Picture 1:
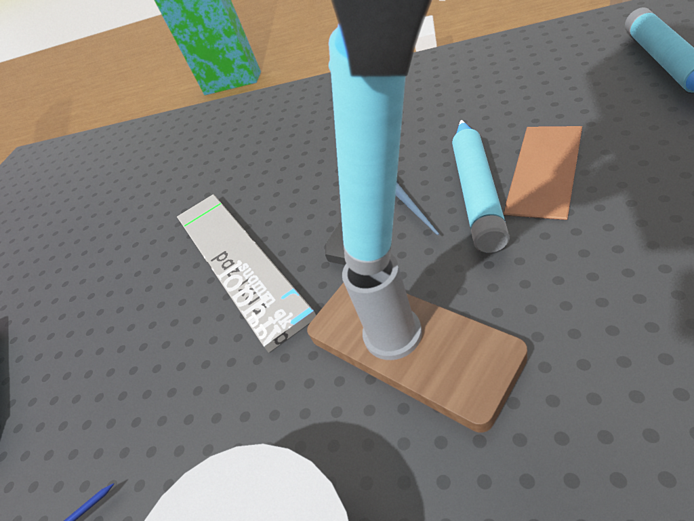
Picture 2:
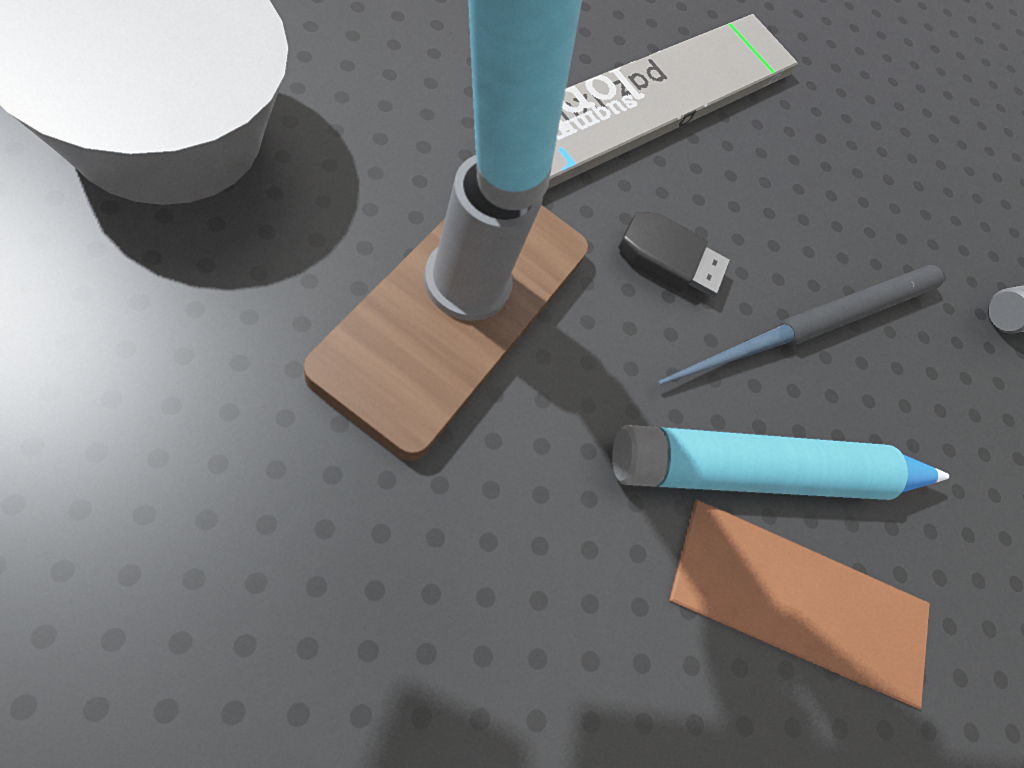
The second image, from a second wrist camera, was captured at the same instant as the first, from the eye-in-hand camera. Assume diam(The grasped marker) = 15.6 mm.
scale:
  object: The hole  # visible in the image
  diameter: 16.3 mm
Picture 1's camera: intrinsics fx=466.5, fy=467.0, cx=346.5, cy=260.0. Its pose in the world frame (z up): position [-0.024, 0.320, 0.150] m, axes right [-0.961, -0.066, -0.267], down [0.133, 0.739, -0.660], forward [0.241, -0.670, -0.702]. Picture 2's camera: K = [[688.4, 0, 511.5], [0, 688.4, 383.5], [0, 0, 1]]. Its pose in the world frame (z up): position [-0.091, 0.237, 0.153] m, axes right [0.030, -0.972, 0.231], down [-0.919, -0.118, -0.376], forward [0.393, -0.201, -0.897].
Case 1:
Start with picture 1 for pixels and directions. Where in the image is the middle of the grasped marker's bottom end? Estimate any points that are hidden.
[367, 256]
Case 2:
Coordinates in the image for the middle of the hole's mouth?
[369, 270]
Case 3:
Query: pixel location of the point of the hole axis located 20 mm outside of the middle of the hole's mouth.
[355, 229]
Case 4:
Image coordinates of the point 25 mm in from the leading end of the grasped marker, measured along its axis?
[367, 212]
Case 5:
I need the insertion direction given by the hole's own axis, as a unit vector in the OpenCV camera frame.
[0.27, 0.66, 0.70]
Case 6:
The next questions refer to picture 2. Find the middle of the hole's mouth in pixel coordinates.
[499, 189]
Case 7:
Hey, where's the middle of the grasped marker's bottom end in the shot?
[513, 178]
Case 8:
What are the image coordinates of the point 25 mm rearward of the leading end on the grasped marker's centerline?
[517, 115]
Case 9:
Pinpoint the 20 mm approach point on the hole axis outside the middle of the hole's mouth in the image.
[521, 124]
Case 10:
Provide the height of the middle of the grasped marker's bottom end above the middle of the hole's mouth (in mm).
4.6
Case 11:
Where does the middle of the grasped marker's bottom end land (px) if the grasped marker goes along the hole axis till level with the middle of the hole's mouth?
[508, 191]
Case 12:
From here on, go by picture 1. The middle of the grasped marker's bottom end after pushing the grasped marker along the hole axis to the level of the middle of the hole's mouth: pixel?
[370, 265]
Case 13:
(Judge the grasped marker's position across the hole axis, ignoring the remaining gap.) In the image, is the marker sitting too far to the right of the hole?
Yes
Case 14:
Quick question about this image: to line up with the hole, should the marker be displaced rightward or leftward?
It should be displaced leftward.
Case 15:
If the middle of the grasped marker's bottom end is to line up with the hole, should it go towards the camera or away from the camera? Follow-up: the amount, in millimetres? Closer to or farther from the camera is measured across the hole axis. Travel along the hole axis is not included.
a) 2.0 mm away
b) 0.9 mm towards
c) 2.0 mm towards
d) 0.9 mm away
c
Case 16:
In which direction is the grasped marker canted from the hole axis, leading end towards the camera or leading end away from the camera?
away
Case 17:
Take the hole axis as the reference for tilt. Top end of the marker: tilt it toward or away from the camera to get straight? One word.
away
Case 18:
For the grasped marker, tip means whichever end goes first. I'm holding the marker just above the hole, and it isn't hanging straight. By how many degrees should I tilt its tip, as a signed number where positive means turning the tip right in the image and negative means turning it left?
10°
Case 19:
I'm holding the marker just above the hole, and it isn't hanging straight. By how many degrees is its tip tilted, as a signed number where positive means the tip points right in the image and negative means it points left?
-10°
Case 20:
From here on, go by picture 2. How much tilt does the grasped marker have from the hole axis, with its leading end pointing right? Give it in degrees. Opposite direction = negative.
7
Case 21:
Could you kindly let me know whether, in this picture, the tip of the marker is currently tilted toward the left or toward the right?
The tip is tilted toward the right.
